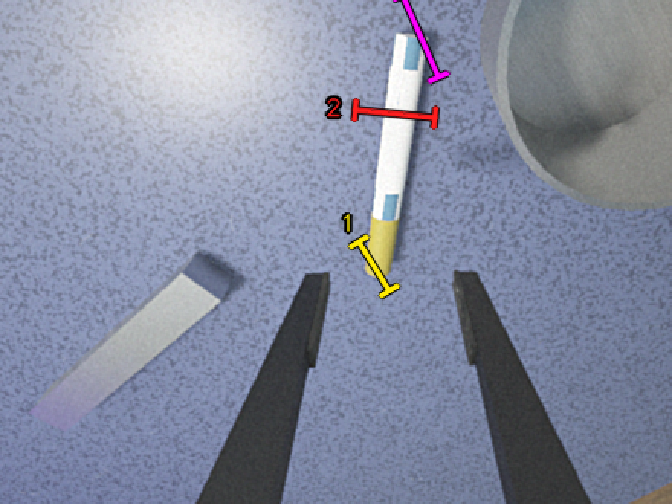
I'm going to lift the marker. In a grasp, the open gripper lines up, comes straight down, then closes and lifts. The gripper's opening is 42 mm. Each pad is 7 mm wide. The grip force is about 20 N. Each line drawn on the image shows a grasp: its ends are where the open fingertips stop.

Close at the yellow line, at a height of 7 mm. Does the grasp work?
No
